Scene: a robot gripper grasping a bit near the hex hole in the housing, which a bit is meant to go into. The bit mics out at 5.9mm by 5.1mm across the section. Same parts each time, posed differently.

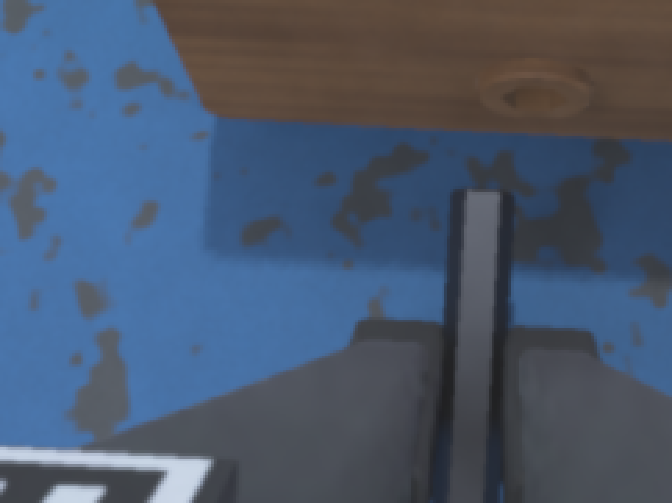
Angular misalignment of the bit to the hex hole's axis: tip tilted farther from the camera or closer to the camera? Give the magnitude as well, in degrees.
Closer, 12.4°
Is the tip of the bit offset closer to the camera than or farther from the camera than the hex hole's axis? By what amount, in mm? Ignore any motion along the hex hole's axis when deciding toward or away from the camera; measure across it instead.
Closer, 0.2 mm
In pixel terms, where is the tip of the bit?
[483, 190]
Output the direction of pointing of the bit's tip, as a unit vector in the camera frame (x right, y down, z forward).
[0.06, -0.98, 0.17]

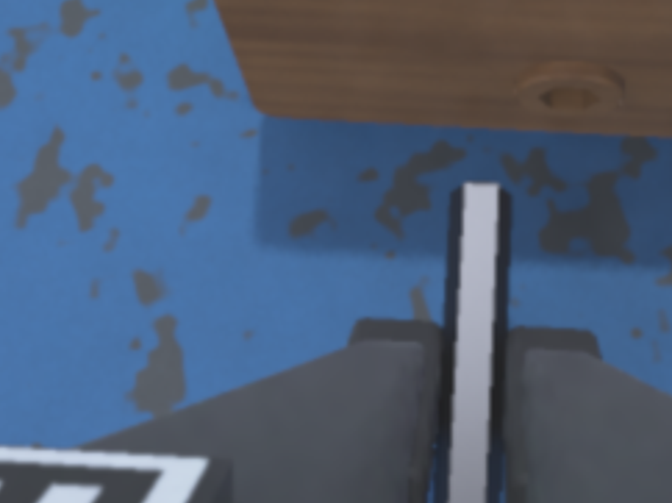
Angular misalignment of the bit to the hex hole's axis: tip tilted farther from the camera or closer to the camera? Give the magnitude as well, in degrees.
Farther, 1.6°
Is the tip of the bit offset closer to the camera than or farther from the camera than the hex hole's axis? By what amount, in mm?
Closer, 4.1 mm
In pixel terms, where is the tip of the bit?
[481, 190]
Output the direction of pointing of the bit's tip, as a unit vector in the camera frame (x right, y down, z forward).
[0.06, -0.91, 0.40]

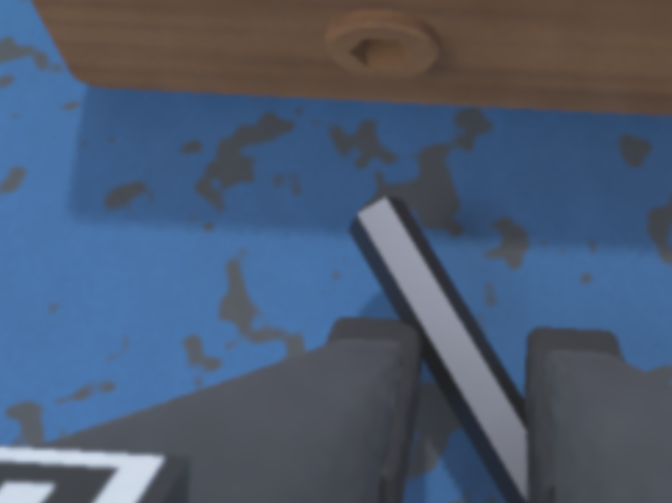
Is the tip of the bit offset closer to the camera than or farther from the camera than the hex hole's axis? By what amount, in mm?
Farther, 3.8 mm
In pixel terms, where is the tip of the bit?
[373, 211]
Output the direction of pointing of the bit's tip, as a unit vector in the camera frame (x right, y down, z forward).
[-0.50, -0.78, 0.37]

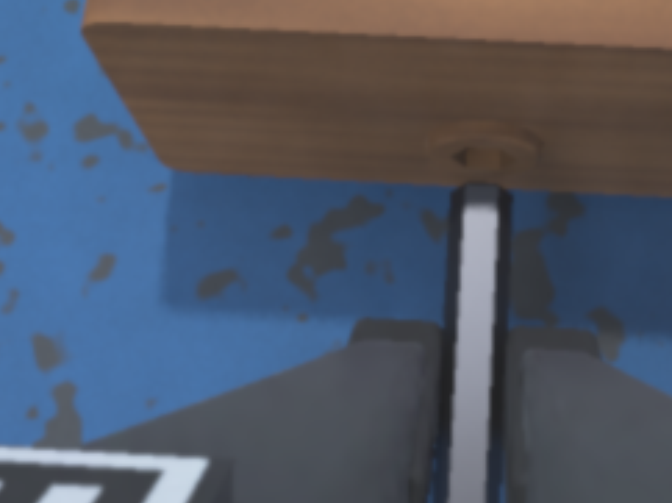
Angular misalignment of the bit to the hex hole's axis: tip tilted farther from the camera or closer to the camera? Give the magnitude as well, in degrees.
0.0°
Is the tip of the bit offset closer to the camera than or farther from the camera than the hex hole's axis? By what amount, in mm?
0.0 mm
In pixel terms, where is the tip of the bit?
[481, 190]
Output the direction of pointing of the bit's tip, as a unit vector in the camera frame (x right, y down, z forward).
[0.06, -0.93, 0.38]

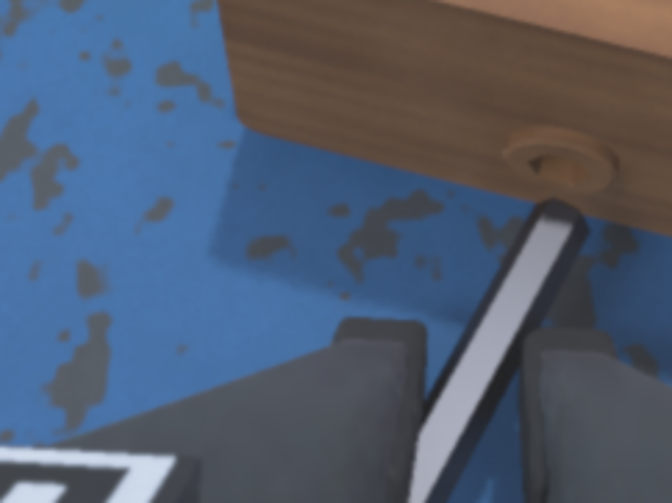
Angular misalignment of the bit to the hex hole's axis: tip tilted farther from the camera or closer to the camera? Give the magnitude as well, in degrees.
Farther, 6.2°
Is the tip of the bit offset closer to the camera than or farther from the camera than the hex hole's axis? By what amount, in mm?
Farther, 1.3 mm
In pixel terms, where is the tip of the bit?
[564, 214]
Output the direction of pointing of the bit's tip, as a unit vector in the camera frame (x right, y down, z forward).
[0.47, -0.74, 0.48]

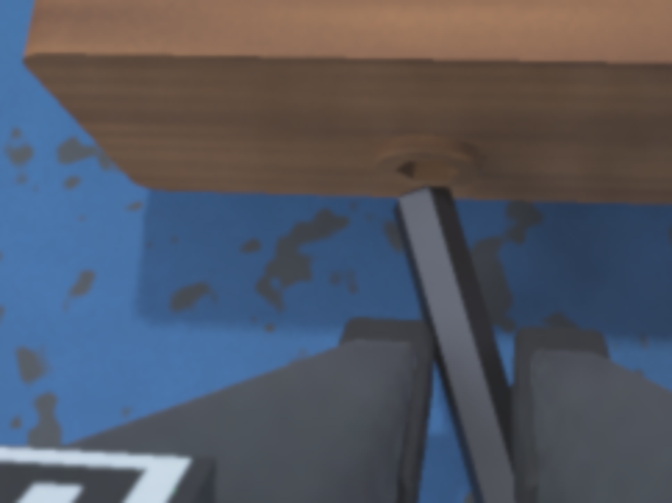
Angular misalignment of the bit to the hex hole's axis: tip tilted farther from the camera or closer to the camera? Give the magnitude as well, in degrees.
Farther, 2.4°
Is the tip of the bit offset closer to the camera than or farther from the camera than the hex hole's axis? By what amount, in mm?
Closer, 4.0 mm
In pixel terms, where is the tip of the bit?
[420, 196]
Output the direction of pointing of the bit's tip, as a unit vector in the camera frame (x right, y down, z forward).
[-0.27, -0.88, 0.39]

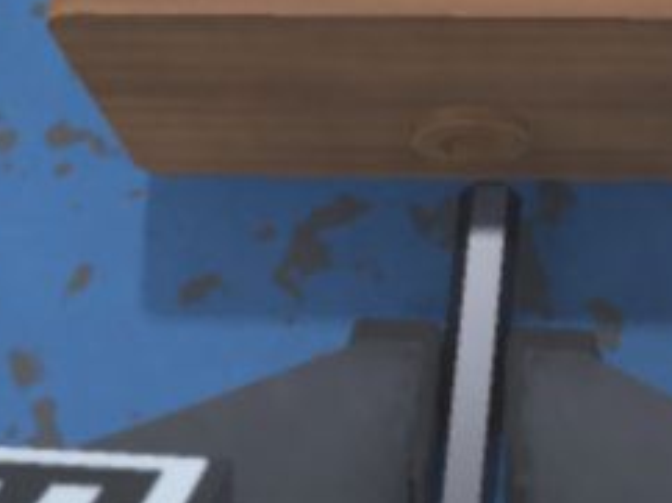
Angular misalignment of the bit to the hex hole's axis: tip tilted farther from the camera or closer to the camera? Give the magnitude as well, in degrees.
0.0°
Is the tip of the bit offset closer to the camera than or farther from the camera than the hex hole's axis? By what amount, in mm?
Farther, 4.8 mm
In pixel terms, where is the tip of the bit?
[491, 190]
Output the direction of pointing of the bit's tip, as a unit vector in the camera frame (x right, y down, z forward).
[0.10, -0.92, 0.38]

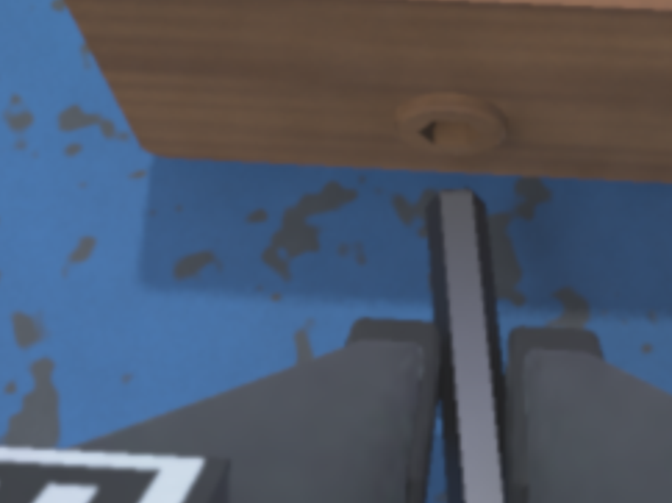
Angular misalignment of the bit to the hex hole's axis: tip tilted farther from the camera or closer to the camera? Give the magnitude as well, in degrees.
Farther, 13.7°
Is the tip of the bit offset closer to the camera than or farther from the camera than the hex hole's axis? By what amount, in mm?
Farther, 1.7 mm
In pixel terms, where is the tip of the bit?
[455, 202]
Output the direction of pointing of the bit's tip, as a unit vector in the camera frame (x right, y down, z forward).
[-0.07, -0.77, 0.63]
